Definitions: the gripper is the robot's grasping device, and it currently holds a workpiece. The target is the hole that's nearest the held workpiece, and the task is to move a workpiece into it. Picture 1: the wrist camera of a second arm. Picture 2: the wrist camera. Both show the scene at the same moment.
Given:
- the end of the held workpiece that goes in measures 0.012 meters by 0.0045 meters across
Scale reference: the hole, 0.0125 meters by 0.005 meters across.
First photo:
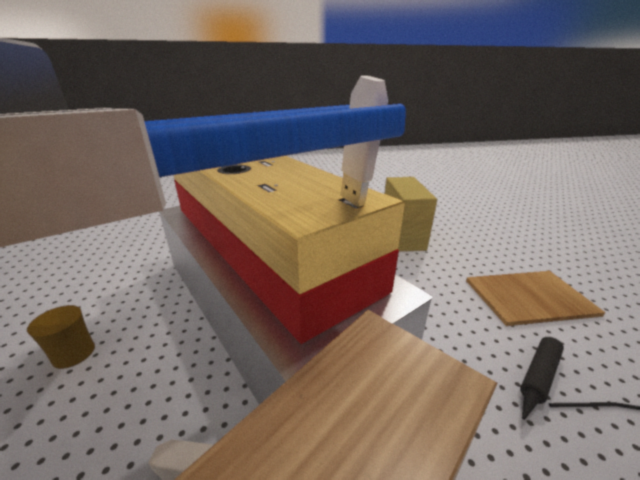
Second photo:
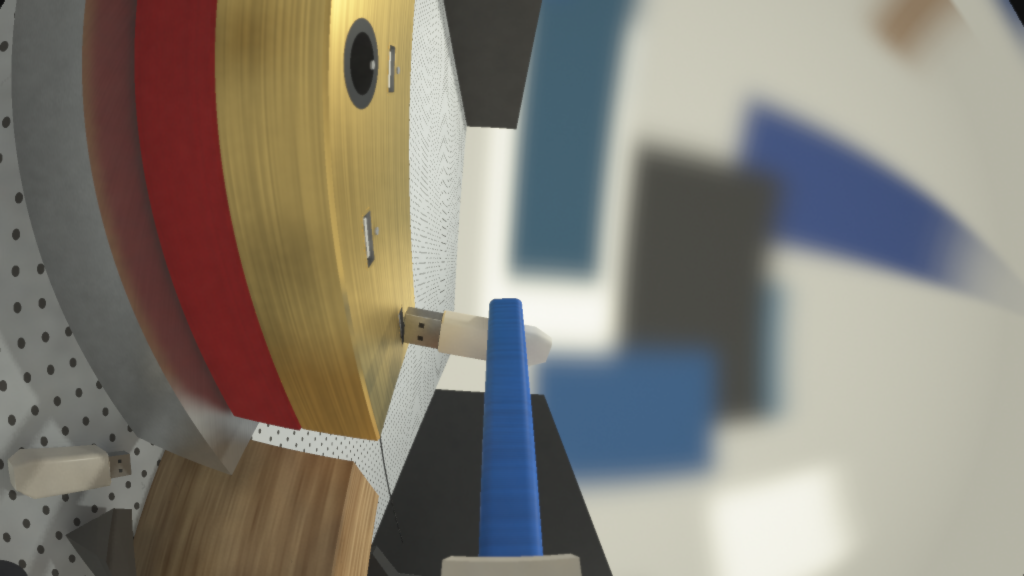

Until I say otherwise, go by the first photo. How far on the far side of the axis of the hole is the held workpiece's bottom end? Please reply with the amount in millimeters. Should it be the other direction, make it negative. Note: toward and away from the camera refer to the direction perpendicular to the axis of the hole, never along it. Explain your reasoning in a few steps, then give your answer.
The first photo: tip at [352, 200], hole at [350, 202]
The second photo: tip at [405, 324], hole at [401, 326]
Let g be the gap along the axis, d the offset away from the first photo's camera, and s the offset to the right in the first photo
s ≈ 0.7 mm
In the first photo it looks 1.1 mm out along the axis: 0.92 g + 0.38 d = 1.1
In the second photo it looks -0.5 mm across the axis (down is positive): -0.99 d + 0.12 s = -0.5
Solving: g = 1.0 mm, d = 0.6 mm
So: +0.6
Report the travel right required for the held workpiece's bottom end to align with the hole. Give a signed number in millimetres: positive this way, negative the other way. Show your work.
Tip at [352, 200], hole at [350, 202]
Gap along the axis ≈ 1.0 mm
Pushed straight in, it lands at [352, 202]
Its miss has a component of 1.7 px right
Scale that way ≈ 2.27 px/mm
Offset = 1.7 / 2.27 = 0.7 mm
So: -0.7
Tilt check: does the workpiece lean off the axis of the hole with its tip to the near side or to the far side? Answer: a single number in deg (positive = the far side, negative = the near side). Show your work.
Tip at [352, 200]
30 mm back along its center line: [363, 131]
If it were straight, that would be at [356, 129]
The difference has a component of 1.5 px to the near side
At about 0.47 px/mm, that's 1.5 / 0.47 = 3.2 mm
Its back end leans asin(3.2 / 30) = 6° that way, so its tip points to the far side
So: +6
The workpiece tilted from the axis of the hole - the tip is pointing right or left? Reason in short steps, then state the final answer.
Tip at [352, 200]
30 mm back along its center line: [363, 131]
If it were straight, that would be at [356, 129]
The difference has a component of 7.1 px right
At about 2.59 px/mm, that's 7.1 / 2.59 = 2.7 mm
Its back end leans asin(2.7 / 30) = 5° that way, so its tip points left
So: left
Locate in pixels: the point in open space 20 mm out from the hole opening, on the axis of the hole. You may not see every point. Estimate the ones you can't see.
[353, 157]
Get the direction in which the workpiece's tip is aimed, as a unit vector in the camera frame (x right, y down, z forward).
[-0.08, 0.80, 0.59]
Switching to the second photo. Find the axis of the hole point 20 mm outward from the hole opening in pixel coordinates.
[462, 330]
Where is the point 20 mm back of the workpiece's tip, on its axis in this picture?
[464, 335]
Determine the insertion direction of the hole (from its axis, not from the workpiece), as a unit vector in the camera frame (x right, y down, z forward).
[-1.00, -0.06, -0.05]
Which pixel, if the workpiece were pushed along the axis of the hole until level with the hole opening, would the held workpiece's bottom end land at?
[402, 324]
